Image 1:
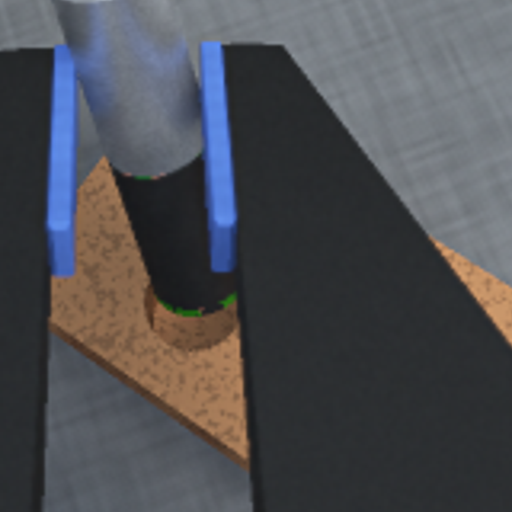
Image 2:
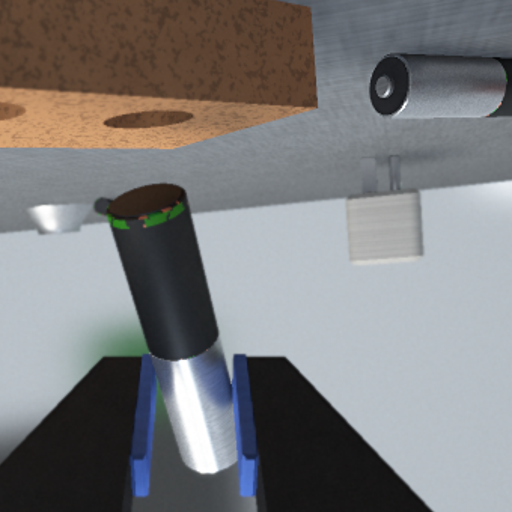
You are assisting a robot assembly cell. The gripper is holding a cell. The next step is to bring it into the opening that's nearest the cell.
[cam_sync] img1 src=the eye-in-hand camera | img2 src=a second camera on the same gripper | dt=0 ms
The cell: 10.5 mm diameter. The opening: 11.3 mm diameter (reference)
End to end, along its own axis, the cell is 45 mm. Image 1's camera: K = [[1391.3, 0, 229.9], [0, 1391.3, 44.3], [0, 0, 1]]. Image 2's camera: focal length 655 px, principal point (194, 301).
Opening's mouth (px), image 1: (194, 301)
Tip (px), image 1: (201, 279)
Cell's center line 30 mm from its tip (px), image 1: (137, 76)
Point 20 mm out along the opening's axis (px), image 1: (181, 254)
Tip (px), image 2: (145, 198)
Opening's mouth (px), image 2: (148, 120)
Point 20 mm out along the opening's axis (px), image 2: (163, 279)
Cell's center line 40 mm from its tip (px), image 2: (208, 431)
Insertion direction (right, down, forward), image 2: [-0.09, -0.99, -0.10]
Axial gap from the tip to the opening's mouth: 10 mm
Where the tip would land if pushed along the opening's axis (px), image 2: (137, 121)
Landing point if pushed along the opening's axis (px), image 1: (206, 300)
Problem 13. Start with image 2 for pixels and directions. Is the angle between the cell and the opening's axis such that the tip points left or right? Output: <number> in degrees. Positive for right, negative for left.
-8.9
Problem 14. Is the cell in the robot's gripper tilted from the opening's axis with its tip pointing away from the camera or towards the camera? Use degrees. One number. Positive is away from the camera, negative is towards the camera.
-24.9
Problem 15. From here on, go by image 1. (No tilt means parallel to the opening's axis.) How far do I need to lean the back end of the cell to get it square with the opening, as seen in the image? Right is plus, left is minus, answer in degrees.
8.6°
